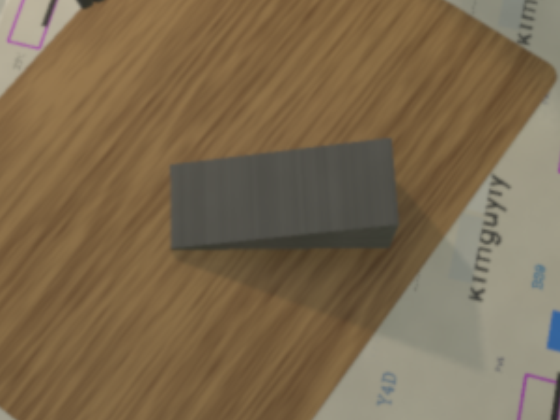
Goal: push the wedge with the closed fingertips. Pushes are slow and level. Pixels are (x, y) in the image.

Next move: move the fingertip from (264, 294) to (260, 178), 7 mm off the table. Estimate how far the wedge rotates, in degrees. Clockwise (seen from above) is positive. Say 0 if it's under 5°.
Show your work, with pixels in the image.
In the image, it goes mostly up.
The center of mass is at (310, 198).
The push's line passes left of the center of mass.
Pushing up, left of the center of mass, turns it clockwise.
Answer: 41
